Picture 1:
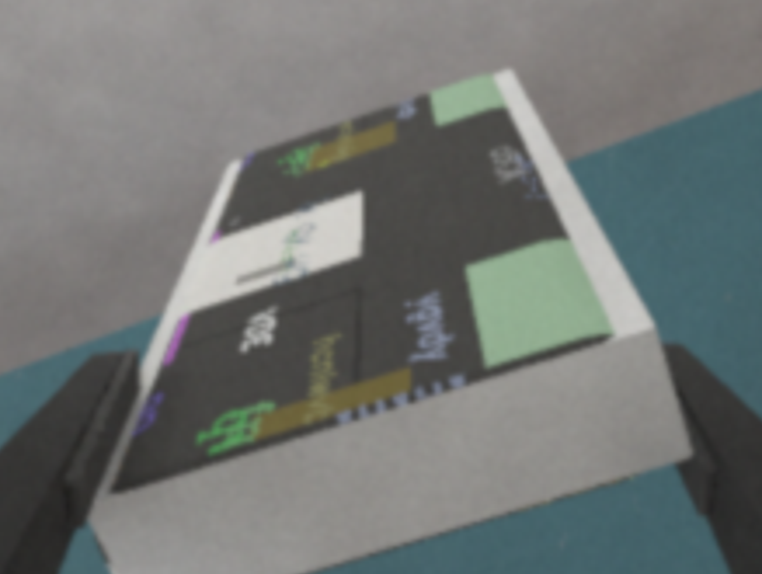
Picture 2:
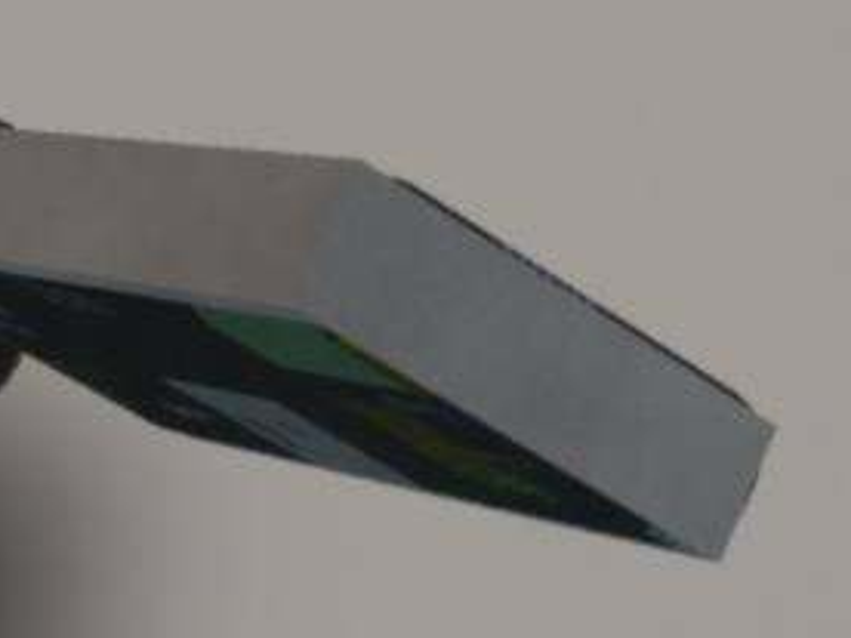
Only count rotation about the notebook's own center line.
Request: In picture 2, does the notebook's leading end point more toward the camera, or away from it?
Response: toward

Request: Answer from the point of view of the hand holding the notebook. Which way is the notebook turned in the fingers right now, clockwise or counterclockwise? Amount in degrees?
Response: 19° counterclockwise

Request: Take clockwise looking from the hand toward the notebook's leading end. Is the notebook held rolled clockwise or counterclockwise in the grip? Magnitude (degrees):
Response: 19° counterclockwise

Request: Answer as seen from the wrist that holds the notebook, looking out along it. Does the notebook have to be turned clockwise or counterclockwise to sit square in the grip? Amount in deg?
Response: 19° clockwise

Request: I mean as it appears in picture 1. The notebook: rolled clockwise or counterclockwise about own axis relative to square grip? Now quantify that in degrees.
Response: 19° counterclockwise
